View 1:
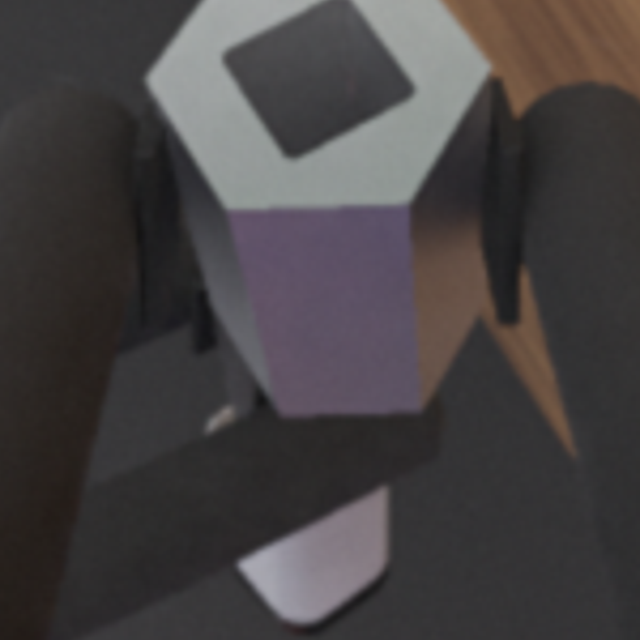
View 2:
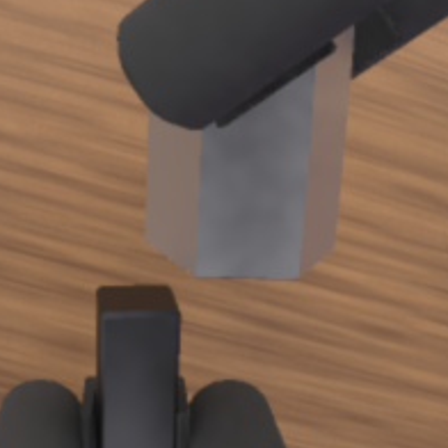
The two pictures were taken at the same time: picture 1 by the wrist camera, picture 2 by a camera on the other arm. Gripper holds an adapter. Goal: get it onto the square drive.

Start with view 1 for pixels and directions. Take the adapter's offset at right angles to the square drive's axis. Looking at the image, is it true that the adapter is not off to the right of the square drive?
No
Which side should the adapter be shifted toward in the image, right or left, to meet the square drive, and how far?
Left, 6.6 mm
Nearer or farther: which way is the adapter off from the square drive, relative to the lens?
Nearer
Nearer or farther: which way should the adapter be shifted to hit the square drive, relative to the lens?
Farther
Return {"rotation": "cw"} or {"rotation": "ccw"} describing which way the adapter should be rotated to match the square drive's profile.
{"rotation": "ccw"}
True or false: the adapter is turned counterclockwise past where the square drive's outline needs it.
False
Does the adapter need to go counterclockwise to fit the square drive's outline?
Yes
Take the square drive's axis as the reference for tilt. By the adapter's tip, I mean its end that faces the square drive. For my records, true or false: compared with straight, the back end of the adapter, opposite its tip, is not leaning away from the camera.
True
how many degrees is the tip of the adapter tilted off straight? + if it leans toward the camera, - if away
-2°
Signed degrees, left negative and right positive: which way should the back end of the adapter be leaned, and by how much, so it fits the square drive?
+2°
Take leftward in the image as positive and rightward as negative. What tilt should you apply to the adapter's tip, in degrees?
2°
